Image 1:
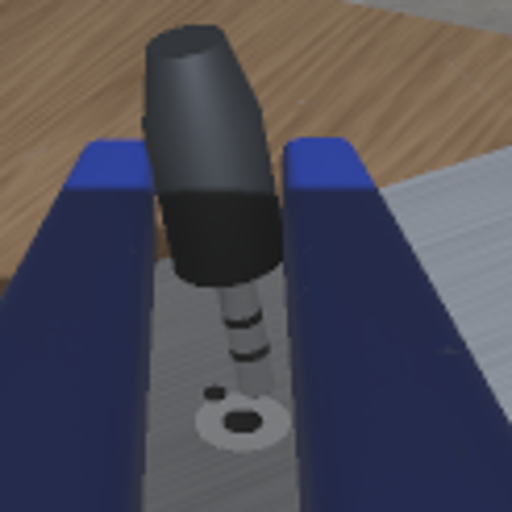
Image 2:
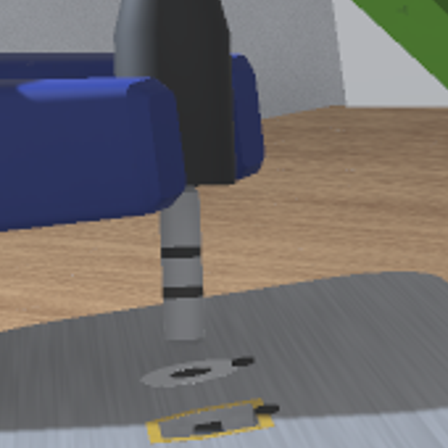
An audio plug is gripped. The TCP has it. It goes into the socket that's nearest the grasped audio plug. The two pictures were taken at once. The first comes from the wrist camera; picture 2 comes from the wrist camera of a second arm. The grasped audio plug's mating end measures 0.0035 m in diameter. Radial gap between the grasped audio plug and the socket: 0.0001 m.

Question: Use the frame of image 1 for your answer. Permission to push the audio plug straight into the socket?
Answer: Not yet. Tilt the audio plug's tail end 10° to the right, pivoting on its tip. Move the audio plug 1 mm to the left and 1 mm toward the viewer. Then push it straight in.
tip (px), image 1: (258, 390)
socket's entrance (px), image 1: (242, 421)
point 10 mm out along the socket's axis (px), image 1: (242, 328)
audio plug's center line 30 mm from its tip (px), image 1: (195, 90)
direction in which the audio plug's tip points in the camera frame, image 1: [0.18, 0.87, 0.46]
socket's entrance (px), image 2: (190, 372)
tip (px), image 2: (185, 344)
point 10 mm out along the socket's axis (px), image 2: (174, 263)
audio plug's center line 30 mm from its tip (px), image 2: (171, 4)
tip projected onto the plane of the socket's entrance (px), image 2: (189, 376)
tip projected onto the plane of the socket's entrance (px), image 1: (258, 417)
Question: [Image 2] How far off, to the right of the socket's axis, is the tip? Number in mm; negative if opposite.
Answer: 0
